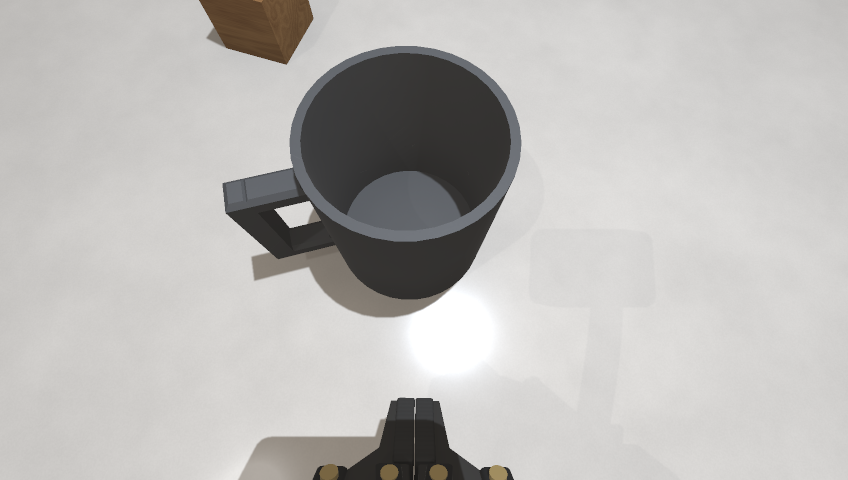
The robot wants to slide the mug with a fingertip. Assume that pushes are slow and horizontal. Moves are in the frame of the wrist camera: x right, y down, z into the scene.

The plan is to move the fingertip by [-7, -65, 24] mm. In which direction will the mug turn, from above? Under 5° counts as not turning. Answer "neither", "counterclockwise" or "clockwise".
neither

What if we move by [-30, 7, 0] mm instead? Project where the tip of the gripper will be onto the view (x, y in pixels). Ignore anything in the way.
[323, 438]

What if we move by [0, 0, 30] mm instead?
[416, 383]

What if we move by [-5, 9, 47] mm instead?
[406, 390]

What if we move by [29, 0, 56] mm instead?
[478, 363]
